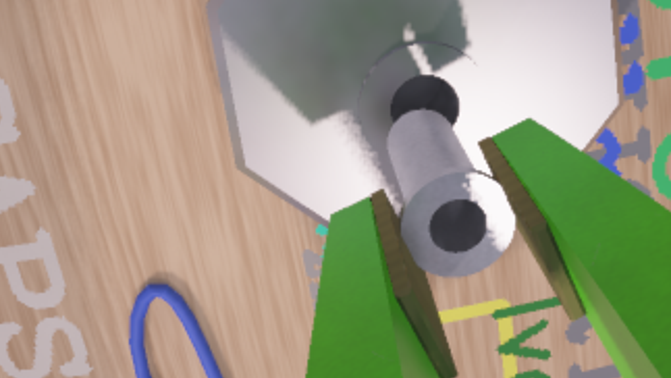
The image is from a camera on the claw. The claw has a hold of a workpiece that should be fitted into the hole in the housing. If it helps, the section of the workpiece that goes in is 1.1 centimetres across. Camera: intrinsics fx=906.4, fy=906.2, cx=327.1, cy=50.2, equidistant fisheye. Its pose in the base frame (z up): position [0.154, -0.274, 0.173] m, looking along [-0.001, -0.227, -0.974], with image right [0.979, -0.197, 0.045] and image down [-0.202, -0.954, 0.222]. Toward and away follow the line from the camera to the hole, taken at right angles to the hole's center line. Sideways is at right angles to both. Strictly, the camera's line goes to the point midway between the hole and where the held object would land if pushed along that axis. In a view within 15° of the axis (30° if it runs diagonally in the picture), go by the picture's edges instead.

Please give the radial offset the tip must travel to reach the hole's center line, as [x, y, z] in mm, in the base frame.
[2.5, 2.4, 0.0]

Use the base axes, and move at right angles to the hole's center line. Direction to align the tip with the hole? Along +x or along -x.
+x

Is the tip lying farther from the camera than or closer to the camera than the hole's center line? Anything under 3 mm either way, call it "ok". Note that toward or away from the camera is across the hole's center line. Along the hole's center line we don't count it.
ok

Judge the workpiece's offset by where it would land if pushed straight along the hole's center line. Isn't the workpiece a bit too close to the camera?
No
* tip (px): (421, 141)
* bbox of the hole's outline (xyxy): [390, 74, 459, 142]
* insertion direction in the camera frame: [-0.04, -0.22, 0.97]
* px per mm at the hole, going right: 5.9
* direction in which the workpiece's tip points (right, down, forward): [-0.05, -0.24, 0.97]
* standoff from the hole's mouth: 9.0 mm
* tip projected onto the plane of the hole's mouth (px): (413, 125)
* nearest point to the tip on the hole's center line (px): (433, 124)
